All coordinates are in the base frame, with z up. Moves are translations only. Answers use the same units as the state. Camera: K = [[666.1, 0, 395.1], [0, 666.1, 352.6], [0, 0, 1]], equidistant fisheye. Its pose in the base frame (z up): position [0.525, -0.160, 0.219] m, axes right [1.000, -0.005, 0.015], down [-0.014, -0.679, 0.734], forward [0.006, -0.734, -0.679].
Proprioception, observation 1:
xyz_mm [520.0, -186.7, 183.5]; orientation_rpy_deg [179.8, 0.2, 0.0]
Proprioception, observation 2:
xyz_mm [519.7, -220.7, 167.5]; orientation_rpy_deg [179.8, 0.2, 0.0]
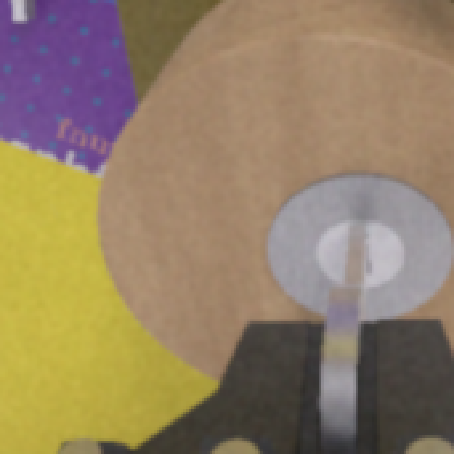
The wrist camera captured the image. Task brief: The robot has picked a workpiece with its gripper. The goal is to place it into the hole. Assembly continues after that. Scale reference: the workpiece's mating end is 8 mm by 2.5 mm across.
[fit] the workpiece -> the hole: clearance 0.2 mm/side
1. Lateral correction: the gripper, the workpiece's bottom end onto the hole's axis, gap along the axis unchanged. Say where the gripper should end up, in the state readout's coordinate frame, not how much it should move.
[519.5, -225.9, 167.5]

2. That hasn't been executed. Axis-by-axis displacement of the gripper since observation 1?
[-0.3, -34.0, -16.0]

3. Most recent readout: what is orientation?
[179.8, 0.2, 0.0]
